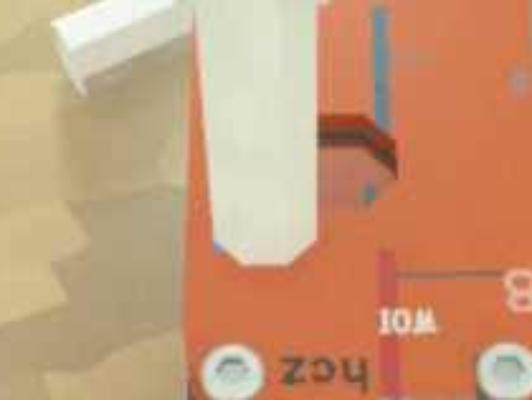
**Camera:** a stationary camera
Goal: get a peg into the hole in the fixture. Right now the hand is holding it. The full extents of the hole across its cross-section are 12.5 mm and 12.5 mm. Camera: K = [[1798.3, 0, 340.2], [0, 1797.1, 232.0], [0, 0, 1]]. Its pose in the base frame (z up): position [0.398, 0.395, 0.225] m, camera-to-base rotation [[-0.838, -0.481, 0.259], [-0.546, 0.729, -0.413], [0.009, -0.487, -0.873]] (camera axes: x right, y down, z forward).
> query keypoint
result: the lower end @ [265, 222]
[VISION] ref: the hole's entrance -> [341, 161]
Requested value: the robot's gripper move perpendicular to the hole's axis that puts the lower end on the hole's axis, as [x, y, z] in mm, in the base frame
[-2.4, -11.4, 0.0]
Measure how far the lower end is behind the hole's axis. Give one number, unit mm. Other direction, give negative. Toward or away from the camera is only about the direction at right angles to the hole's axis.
-8.0
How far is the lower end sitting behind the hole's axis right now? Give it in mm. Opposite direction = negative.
-8.0
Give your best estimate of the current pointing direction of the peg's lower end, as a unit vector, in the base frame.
[-0.04, 0.07, -1.00]
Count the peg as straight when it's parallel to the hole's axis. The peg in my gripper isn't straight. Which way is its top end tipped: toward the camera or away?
Away from the camera.
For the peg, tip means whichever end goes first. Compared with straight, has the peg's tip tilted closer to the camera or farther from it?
Closer to the camera.
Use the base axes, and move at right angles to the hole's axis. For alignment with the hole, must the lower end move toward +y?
no
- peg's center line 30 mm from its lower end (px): [258, 46]
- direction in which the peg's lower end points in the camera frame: [-0.01, 0.56, 0.83]
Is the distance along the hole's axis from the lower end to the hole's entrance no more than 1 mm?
yes
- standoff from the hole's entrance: 0.6 mm
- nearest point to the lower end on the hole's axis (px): [341, 158]
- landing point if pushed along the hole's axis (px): [265, 224]
